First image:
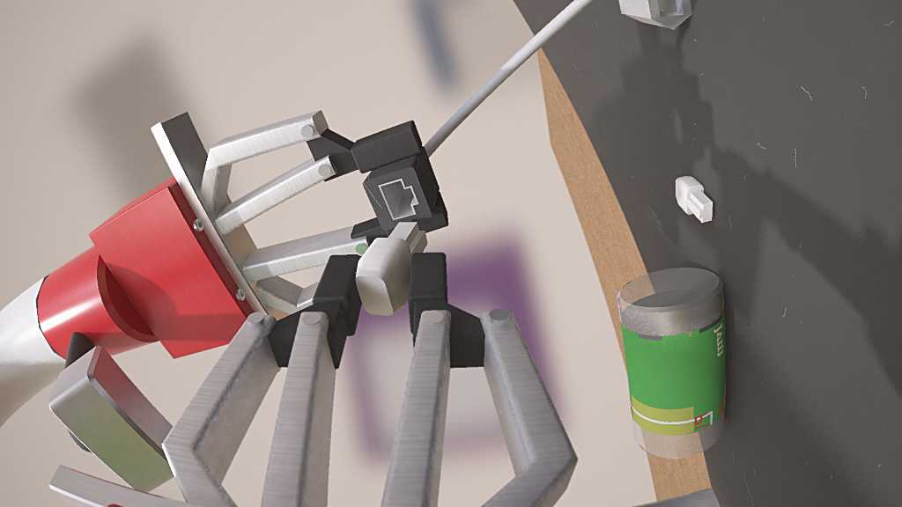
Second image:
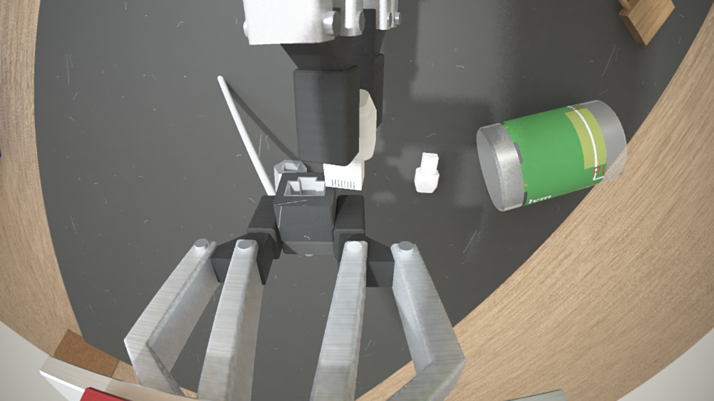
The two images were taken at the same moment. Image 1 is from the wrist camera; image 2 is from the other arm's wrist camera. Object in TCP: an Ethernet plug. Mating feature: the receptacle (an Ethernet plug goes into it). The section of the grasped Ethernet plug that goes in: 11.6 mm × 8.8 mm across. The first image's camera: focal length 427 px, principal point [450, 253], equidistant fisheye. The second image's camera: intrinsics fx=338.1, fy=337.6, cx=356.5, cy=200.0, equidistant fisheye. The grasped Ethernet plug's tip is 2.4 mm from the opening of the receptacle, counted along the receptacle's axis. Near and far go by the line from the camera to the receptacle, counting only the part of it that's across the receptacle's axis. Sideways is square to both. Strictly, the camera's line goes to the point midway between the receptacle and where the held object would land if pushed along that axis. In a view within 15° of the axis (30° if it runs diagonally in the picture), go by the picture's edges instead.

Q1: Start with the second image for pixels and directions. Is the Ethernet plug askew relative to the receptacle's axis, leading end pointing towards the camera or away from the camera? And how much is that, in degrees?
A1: 10° away
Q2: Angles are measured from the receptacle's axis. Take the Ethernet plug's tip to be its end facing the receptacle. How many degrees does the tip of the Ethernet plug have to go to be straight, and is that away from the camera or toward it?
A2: 10°, toward the camera
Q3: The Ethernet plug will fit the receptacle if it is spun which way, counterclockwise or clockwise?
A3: counterclockwise
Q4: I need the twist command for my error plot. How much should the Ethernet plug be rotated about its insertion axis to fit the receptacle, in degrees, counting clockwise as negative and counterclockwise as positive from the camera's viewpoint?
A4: 10°
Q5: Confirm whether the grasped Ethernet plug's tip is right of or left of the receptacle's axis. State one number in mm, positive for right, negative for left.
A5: 13
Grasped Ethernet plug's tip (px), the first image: [411, 236]
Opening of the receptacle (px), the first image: [397, 199]
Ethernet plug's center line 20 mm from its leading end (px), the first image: [390, 270]
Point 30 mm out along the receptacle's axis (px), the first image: [375, 246]
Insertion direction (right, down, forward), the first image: [0.09, -0.53, 0.84]
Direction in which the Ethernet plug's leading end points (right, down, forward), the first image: [0.26, -0.55, 0.79]
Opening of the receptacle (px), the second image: [305, 188]
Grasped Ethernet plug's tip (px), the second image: [345, 181]
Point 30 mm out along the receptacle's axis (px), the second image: [296, 105]
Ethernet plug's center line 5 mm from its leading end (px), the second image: [344, 170]
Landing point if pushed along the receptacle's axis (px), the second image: [345, 187]
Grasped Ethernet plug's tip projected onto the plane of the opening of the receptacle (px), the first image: [412, 233]
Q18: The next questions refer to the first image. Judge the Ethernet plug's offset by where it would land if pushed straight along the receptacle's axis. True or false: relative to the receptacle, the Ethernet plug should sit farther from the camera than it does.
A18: False
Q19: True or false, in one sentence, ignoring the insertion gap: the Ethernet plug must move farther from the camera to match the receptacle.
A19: False, it must not move farther from the camera.
